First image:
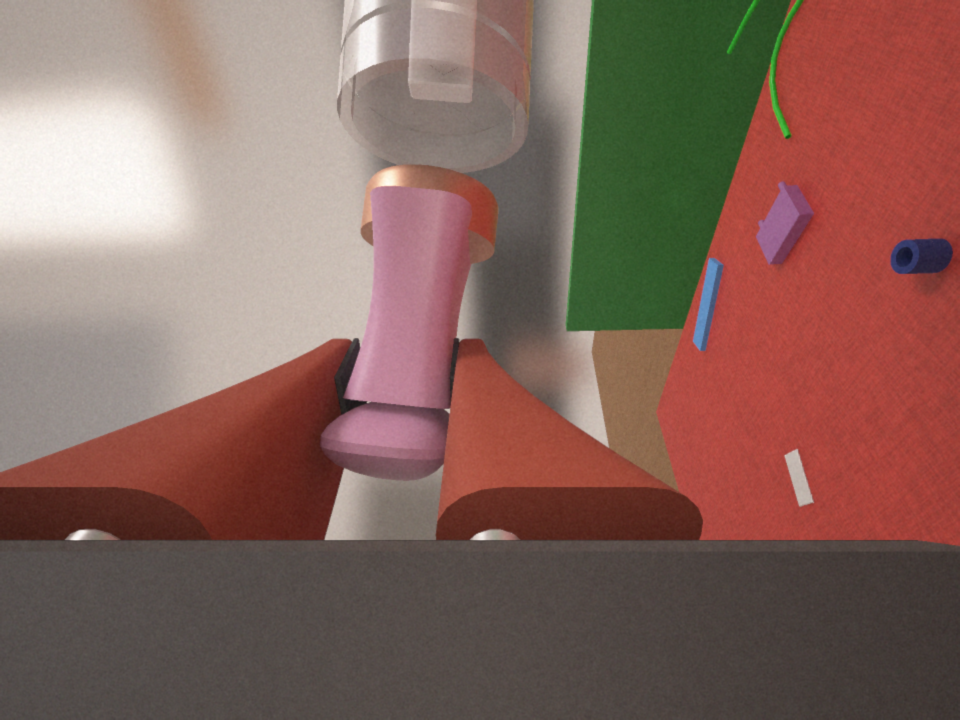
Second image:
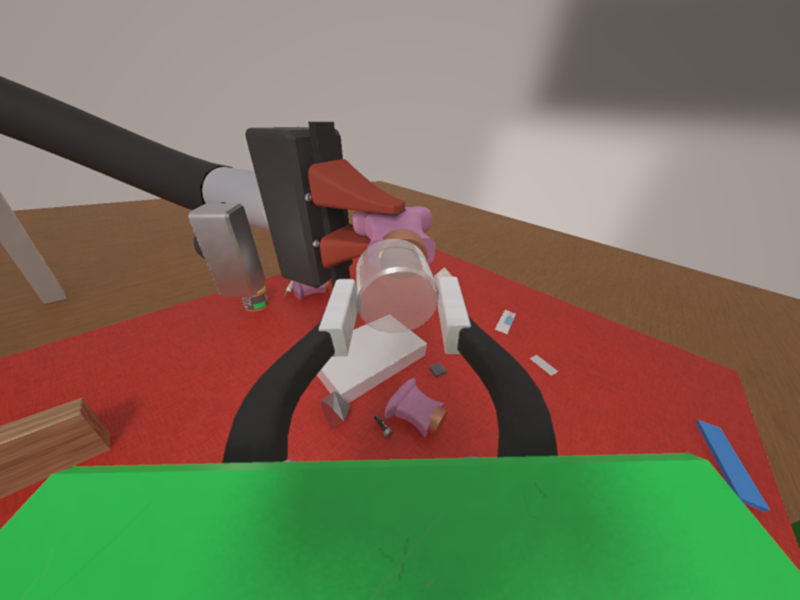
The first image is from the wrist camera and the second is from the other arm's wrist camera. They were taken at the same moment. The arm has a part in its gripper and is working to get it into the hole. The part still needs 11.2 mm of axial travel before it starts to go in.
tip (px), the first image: (433, 197)
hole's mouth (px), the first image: (434, 127)
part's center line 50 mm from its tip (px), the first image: (407, 422)
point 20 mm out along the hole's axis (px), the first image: (428, 221)
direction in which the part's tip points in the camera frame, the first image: [0.11, -0.99, 0.08]
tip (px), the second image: (403, 260)
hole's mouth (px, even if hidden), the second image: (392, 271)
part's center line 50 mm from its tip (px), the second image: (393, 223)
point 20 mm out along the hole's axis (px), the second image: (388, 254)
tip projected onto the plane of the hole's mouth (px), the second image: (406, 270)
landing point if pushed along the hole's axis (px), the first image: (436, 148)
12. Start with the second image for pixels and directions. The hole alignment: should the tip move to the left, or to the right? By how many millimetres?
left, 7.9 mm
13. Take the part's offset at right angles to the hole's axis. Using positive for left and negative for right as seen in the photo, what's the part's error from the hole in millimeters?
-7.9 mm
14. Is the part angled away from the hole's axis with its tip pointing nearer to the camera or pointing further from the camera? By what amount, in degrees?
further, 3°
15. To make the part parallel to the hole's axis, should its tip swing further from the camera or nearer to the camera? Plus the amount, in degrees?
nearer, 3°
